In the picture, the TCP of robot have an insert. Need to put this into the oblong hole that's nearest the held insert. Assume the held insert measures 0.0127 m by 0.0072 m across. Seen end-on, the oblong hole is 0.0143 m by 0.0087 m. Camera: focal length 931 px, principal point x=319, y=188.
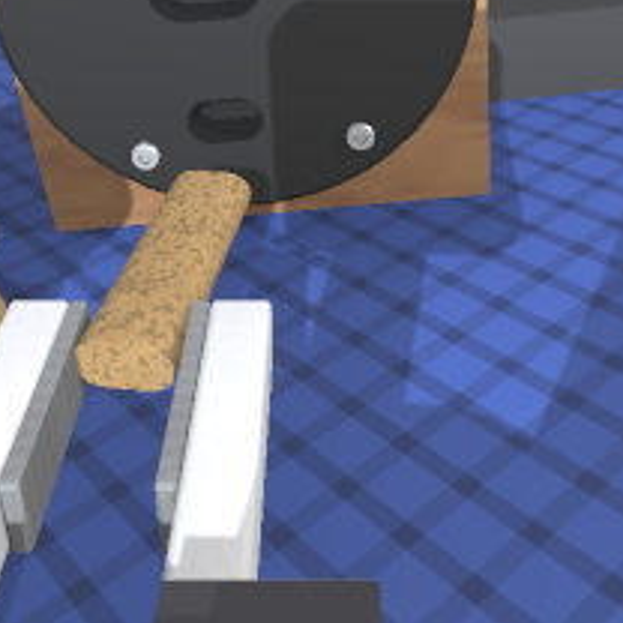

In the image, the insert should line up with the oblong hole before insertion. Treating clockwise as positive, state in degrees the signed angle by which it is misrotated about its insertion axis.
+6°
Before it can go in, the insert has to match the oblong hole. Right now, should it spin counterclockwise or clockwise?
counterclockwise
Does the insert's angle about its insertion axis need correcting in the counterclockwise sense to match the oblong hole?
Yes.
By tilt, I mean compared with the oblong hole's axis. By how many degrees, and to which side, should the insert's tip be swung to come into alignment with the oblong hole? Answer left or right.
8 degrees, left
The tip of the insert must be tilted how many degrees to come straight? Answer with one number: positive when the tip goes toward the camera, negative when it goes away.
-2°
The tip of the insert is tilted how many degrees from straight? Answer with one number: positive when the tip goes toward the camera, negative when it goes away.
+2°
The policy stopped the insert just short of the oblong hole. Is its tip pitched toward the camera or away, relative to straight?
Its tip is pitched toward the camera.
